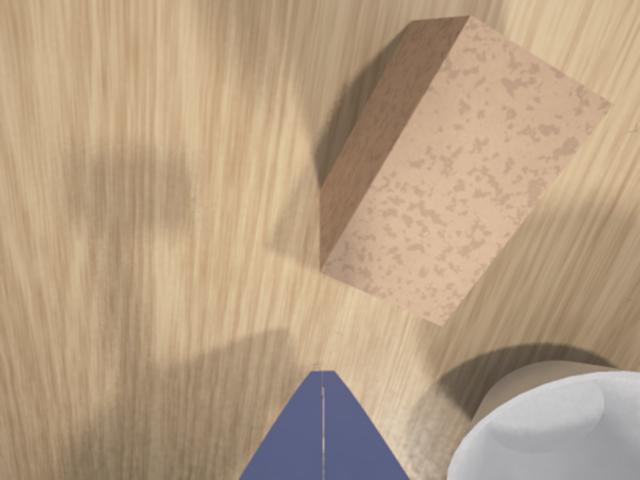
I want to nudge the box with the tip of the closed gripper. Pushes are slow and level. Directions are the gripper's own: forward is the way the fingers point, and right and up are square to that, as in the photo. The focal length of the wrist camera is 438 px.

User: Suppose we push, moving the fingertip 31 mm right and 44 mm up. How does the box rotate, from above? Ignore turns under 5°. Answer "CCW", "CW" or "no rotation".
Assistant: CCW

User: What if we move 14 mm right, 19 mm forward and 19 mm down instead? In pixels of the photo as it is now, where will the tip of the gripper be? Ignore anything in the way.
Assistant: (357, 380)

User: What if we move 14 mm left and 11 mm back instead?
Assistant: (281, 402)

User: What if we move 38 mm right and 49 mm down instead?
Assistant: (418, 470)

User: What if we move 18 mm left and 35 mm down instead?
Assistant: (277, 446)
